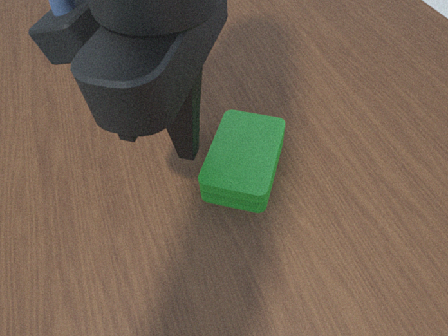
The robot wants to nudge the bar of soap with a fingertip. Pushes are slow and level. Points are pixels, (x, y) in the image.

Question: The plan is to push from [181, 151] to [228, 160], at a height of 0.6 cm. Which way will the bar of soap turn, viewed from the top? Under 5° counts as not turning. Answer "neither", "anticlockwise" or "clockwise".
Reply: neither
